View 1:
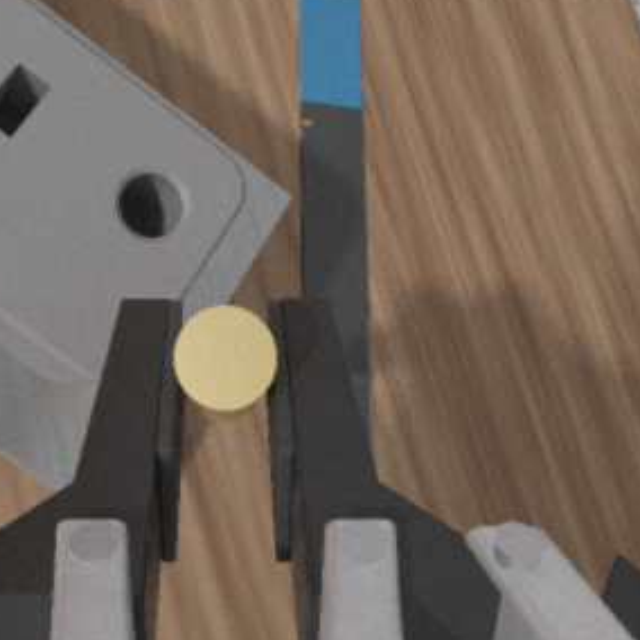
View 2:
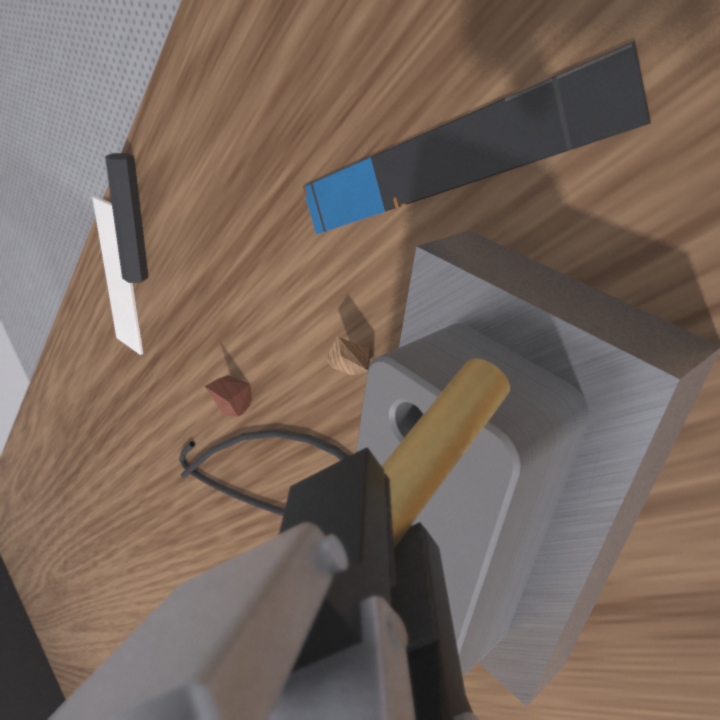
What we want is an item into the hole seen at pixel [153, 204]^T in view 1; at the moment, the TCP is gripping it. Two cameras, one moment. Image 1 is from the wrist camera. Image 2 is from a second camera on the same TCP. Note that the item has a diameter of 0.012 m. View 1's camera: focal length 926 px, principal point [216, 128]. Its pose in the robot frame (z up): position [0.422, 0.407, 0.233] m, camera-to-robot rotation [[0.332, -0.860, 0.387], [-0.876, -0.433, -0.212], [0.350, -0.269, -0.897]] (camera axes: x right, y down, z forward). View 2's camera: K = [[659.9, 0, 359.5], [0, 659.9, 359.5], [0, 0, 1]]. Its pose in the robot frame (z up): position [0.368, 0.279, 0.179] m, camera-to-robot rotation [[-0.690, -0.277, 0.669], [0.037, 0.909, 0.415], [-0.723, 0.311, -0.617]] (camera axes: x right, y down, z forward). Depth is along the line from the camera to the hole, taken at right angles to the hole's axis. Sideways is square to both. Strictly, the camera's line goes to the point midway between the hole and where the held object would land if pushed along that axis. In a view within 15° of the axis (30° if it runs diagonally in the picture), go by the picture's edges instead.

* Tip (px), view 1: [225, 388]
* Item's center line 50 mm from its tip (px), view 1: [225, 368]
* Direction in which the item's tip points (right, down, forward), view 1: [0.01, 0.32, 0.95]
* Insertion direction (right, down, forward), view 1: [-0.35, 0.27, 0.90]
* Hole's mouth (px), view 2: [408, 425]
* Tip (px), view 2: [486, 378]
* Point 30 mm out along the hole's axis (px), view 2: [328, 470]
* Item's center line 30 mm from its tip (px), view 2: [414, 471]
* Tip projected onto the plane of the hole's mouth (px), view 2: [496, 373]
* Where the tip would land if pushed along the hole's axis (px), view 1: [218, 388]
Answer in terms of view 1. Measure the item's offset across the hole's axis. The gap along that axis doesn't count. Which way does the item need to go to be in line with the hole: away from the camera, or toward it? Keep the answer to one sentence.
It needs to go toward the camera.
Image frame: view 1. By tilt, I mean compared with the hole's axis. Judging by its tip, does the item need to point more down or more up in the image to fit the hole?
up
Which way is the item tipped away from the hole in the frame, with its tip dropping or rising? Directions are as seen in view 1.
dropping
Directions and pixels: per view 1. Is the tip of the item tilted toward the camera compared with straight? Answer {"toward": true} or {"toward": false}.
{"toward": false}
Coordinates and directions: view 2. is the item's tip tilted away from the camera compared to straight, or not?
no
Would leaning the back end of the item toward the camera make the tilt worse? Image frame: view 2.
No
